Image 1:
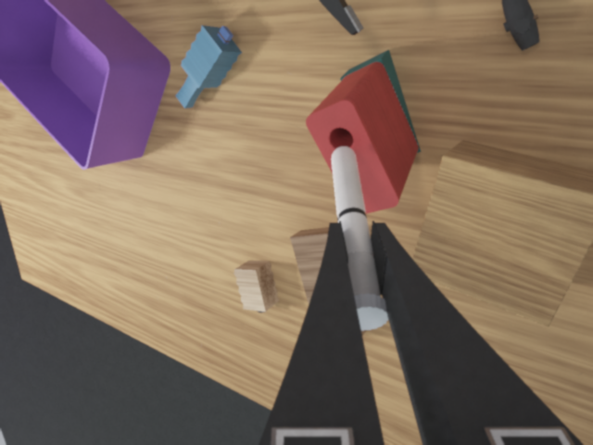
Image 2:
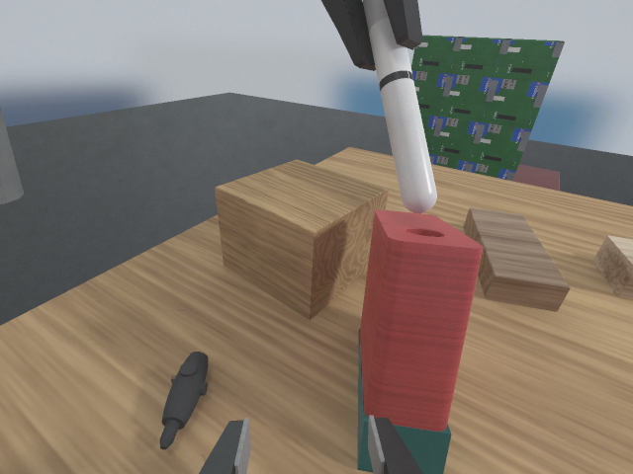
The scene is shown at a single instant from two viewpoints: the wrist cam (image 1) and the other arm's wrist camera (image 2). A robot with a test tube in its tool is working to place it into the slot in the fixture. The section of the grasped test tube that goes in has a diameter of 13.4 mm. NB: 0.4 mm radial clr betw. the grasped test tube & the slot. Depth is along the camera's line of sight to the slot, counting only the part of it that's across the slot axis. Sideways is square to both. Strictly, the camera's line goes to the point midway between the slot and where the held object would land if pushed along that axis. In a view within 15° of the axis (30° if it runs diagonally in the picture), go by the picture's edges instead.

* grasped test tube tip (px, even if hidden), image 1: (342, 151)
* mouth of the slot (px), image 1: (341, 139)
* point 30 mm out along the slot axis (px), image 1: (323, 165)
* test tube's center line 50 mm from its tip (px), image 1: (351, 214)
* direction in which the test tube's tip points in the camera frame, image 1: [0.00, -0.72, 0.70]
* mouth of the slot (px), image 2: (424, 232)
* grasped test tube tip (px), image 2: (422, 212)
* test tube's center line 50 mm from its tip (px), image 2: (398, 93)
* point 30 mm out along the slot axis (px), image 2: (437, 151)
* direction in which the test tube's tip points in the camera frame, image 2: [0.16, 0.98, -0.11]
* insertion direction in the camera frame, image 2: [-0.08, 0.97, 0.23]
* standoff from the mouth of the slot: 7 mm
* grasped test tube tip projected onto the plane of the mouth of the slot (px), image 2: (419, 229)
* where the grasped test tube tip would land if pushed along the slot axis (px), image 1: (346, 146)
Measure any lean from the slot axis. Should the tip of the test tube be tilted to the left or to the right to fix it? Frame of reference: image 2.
The tip should be tilted to the left.
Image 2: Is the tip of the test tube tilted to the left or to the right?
The tip is tilted to the right.
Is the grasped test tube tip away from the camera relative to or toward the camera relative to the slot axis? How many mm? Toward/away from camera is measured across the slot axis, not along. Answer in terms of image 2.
away, 4 mm
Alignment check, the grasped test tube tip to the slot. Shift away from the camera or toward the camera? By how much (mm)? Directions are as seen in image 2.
toward, 4 mm
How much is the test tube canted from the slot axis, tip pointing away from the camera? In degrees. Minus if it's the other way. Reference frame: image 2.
-14.1
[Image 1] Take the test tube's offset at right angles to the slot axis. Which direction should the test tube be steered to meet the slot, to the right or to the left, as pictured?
It should be steered to the left.
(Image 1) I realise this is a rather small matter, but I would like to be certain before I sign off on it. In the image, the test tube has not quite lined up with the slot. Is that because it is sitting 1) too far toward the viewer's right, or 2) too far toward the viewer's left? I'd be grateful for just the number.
1
